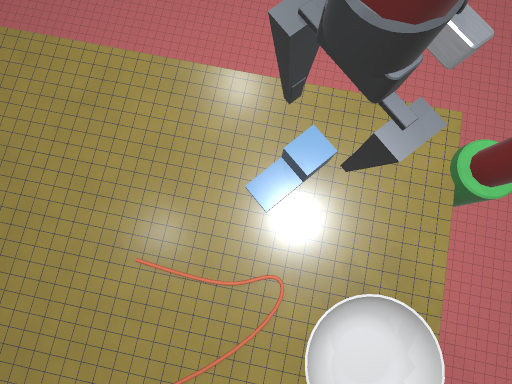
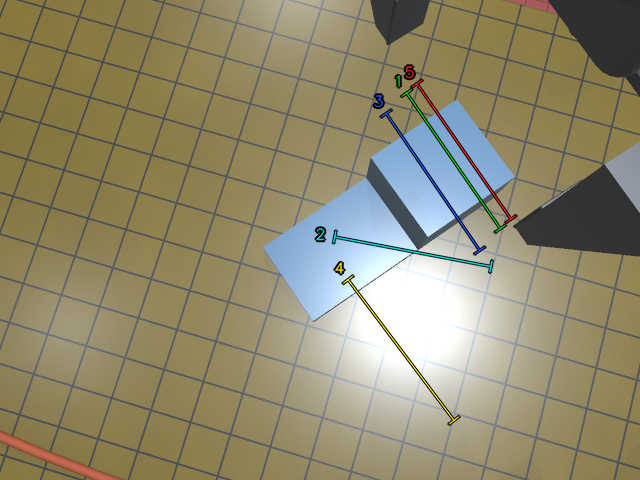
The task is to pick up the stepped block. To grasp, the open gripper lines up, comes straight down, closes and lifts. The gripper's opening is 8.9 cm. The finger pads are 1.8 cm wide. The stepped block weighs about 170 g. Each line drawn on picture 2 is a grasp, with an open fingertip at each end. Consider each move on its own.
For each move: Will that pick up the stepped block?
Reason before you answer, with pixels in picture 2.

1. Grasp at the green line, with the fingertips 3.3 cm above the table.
Open fingertips: (406, 93) and (500, 228)
Way in: clear.
The fingers overlap it by 2.1 cm from their tips.
Width at the pads: 4.9 cm
Once gripped, the pads press on it head-on.
Weight: about 170 g
Center of mass: (413, 195), 2.6 cm horizontally from the middle of where it's gripped
The pads can hold that.
Answer: Yes

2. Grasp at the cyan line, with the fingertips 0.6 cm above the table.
Open fingertips: (334, 236) and (490, 266)
Way in: a finger hits the stepped block at (331, 249).
Answer: No

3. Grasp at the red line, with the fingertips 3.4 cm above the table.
Open fingertips: (416, 83) and (510, 219)
Way in: clear.
The fingers overlap it by 2.1 cm from their tips.
Width at the pads: 5.0 cm
Once gripped, the pads press on it head-on.
Weight: about 170 g
Center of mass: (413, 195), 3.6 cm horizontally from the middle of where it's gripped
The pads can hold that.
Answer: Yes

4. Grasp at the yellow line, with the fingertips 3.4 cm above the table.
Open fingertips: (348, 279) and (454, 420)
Way in: clear.
Between the pads: nothing. They close 2.2 cm short of it.
Answer: No
